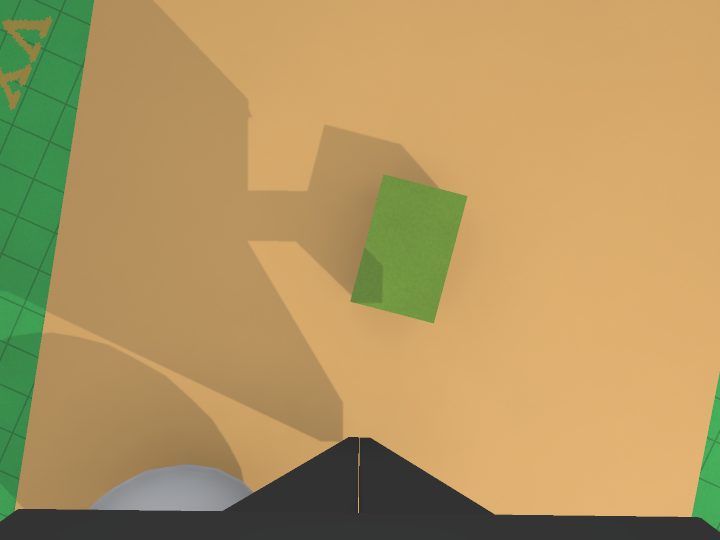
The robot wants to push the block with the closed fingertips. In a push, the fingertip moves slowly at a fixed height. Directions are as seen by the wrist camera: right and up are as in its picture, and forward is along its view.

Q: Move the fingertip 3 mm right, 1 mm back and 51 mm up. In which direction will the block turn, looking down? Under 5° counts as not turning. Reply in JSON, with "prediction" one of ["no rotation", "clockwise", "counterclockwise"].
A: {"prediction": "clockwise"}

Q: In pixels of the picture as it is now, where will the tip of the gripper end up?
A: (369, 293)

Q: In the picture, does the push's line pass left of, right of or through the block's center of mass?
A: Left of it
